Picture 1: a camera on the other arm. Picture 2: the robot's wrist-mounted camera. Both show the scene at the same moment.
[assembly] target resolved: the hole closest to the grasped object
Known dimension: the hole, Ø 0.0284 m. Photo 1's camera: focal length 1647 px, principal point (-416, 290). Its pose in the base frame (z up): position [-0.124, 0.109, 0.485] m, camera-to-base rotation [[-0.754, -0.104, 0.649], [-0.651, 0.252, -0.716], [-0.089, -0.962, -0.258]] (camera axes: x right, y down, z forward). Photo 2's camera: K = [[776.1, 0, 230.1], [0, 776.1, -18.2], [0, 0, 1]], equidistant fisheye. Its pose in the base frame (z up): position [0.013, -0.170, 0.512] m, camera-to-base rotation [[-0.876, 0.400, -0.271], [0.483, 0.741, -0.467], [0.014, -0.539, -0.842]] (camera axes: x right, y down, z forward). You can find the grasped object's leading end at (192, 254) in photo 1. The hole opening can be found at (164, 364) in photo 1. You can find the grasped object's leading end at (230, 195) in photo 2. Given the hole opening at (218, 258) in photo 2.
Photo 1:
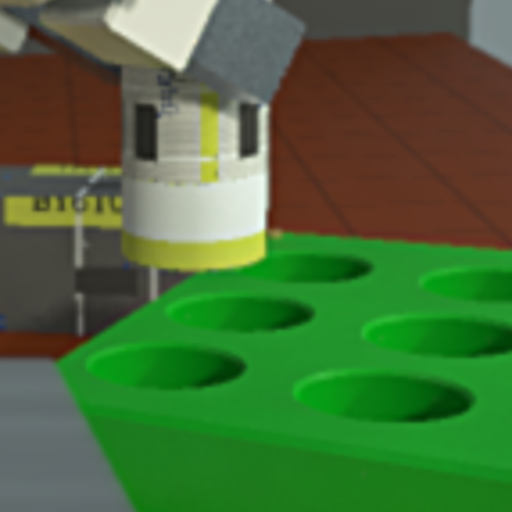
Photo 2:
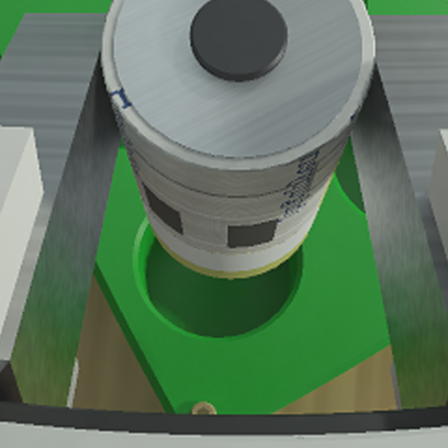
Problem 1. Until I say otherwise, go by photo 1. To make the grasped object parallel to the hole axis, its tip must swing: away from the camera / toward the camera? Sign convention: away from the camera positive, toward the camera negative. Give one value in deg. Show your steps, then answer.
If it were straight, the grasped object would be seen about 75° from end-on
It's seen about 75° from end-on
Its upper end leans 75 - 75 = 0°
Answer: 0
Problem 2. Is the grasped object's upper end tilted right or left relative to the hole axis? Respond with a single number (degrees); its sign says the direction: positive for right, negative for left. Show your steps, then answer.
Tip at (192, 254)
30 mm back along its center line: (193, 101)
If it were straight, that would be at (193, 101)
The difference has a component of 0.0 px left
At about 5.62 px/mm, that's 0.0 / 5.62 = 0.0 mm
Its upper end leans asin(0.0 / 30) = 0° that way
Answer: 0
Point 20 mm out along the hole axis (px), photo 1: (164, 267)
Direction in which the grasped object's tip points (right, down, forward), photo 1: [0.09, 0.96, 0.26]
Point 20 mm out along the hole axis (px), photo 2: (217, 230)
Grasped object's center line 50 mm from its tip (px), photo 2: (238, 39)
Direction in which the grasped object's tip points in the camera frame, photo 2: [-0.01, 0.54, 0.84]
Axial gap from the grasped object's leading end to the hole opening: 22.2 mm
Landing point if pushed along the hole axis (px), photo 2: (229, 231)
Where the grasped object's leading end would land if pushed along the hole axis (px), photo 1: (192, 362)
